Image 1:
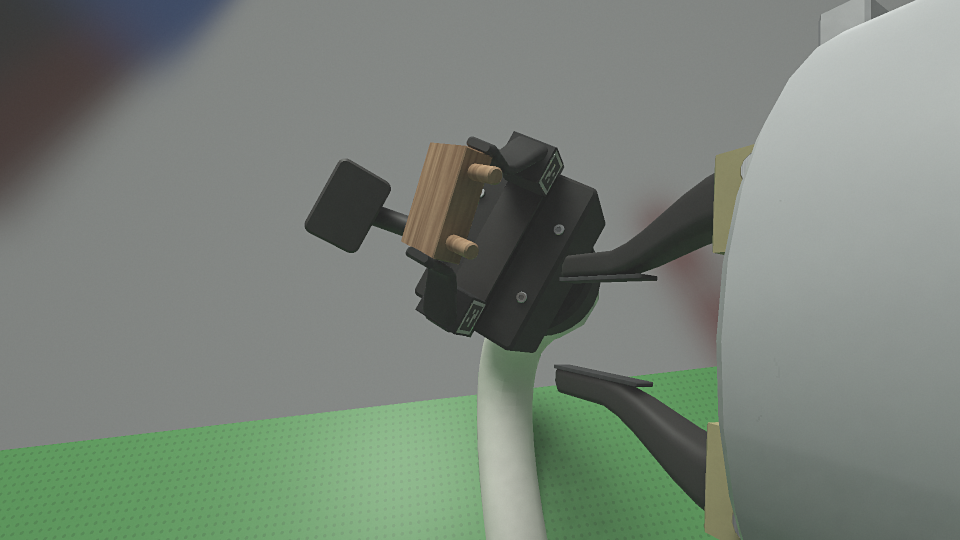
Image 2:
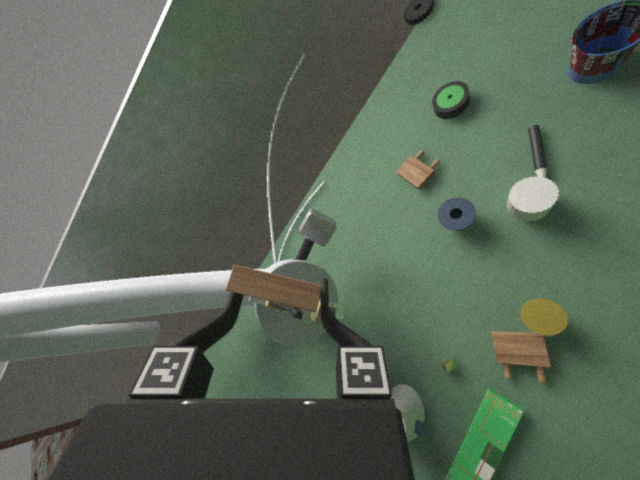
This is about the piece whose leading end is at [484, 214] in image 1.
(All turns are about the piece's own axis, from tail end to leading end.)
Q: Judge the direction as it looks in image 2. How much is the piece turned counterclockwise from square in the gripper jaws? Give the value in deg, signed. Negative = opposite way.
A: -13
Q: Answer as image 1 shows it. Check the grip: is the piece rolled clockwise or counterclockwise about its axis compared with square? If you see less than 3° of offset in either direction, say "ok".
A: Counterclockwise
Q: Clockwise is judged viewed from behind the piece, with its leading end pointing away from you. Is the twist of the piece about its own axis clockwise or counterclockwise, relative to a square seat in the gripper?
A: Clockwise
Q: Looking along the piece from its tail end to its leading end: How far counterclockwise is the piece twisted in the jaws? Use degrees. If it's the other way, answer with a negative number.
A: -13
